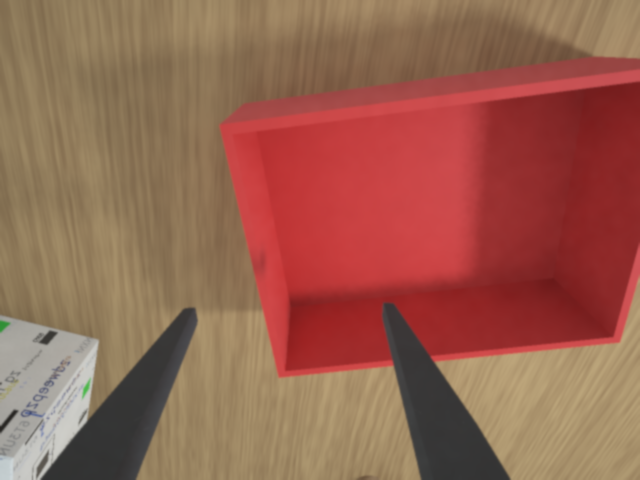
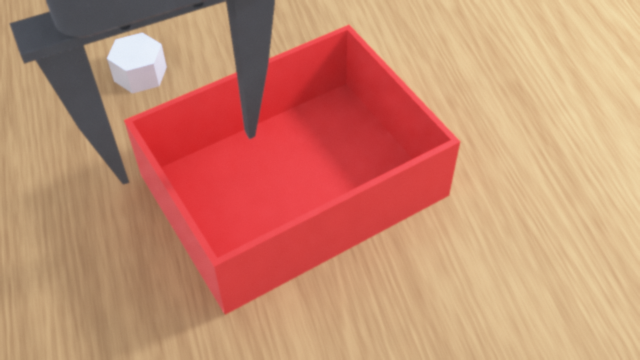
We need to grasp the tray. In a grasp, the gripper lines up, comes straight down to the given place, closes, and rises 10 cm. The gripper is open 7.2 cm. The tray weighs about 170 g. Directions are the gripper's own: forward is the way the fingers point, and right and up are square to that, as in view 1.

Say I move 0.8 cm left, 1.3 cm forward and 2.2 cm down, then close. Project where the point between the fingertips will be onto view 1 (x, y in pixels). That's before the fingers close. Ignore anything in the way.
(274, 335)

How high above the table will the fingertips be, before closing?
6.8 cm

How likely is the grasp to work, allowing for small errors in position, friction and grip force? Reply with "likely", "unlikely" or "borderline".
unlikely
